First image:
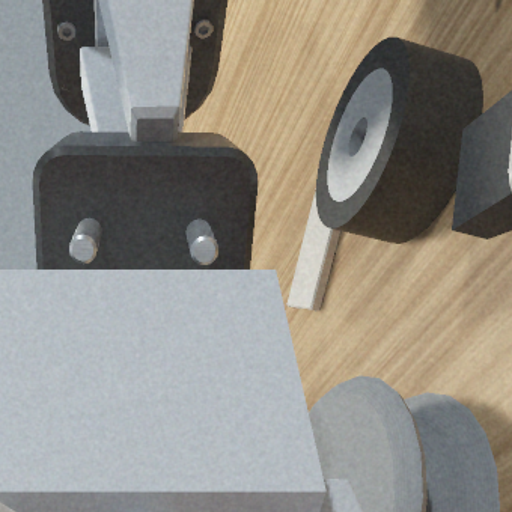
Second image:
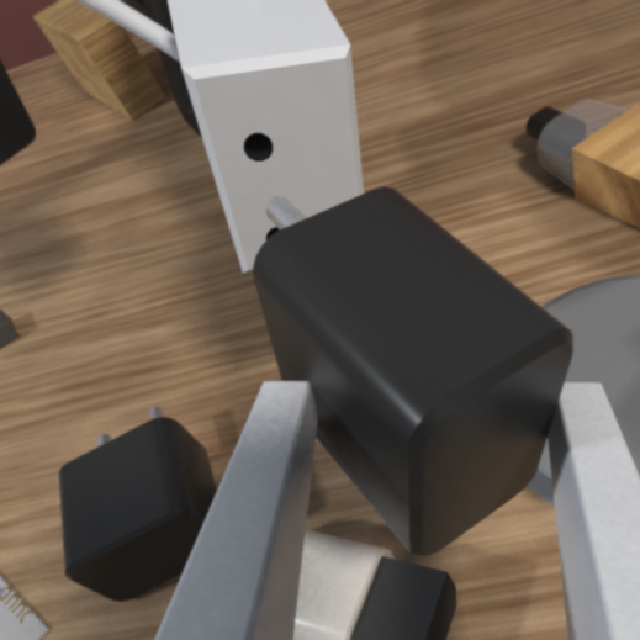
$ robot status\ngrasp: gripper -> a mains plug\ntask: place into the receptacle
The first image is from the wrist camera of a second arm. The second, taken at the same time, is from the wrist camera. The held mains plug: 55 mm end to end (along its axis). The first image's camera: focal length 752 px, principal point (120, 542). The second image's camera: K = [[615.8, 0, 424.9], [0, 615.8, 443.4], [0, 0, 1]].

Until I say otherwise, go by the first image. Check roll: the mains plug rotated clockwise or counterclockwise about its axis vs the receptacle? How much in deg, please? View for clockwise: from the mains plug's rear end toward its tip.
0.0°

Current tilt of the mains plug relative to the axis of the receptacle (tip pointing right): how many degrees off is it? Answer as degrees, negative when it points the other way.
-0.6

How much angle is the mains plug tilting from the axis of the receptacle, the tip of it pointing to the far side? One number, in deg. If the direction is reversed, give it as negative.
-19.9

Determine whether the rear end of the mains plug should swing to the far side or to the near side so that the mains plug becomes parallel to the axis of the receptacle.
near side
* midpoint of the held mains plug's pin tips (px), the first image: (143, 250)
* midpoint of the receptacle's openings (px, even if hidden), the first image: (142, 321)
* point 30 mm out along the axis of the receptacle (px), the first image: (139, 212)
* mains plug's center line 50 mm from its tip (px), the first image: (144, 203)
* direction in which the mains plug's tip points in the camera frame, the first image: [-0.03, 0.53, -0.85]
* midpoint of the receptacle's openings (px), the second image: (269, 195)
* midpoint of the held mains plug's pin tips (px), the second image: (286, 254)
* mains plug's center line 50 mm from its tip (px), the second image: (468, 439)
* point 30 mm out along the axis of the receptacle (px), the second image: (300, 295)
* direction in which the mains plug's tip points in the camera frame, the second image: [-0.61, -0.66, 0.44]
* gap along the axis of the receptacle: 18.1 mm
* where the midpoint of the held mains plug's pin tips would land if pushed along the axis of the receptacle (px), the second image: (269, 197)
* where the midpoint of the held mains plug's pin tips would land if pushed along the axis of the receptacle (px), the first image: (146, 320)
